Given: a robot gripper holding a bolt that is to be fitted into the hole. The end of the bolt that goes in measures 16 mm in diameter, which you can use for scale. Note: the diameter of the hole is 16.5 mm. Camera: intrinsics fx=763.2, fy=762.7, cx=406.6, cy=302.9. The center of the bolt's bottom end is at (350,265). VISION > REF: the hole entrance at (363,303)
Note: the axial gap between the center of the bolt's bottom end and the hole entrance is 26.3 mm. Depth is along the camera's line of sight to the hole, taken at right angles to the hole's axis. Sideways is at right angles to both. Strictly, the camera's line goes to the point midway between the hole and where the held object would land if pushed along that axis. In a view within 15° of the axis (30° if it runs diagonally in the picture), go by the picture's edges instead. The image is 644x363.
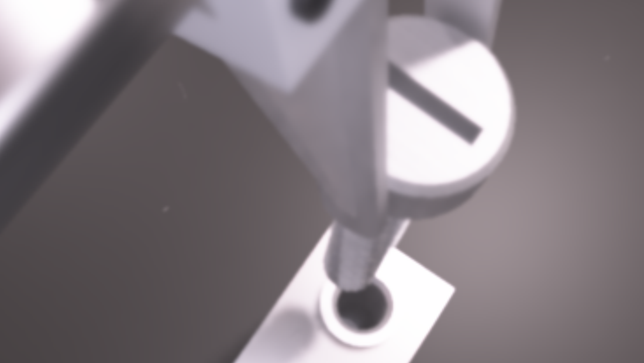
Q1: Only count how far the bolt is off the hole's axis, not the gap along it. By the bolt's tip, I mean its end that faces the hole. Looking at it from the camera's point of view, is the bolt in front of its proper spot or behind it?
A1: behind
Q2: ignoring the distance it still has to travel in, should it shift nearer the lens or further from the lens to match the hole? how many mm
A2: nearer the lens, 0.9 mm
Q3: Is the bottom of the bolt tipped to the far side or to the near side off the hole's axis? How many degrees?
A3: Far side, 1.4 deg
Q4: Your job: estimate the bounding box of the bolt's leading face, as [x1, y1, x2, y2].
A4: [324, 240, 375, 289]
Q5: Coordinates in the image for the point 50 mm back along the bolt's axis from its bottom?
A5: (375,208)
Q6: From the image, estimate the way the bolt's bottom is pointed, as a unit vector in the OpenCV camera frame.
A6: [-0.18, 0.20, 0.96]
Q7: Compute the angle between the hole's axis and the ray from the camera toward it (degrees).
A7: 15.1 deg
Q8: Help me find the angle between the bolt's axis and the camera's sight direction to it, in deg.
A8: 15.8 deg
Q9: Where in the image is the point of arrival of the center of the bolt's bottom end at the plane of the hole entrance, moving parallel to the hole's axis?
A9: (339,287)
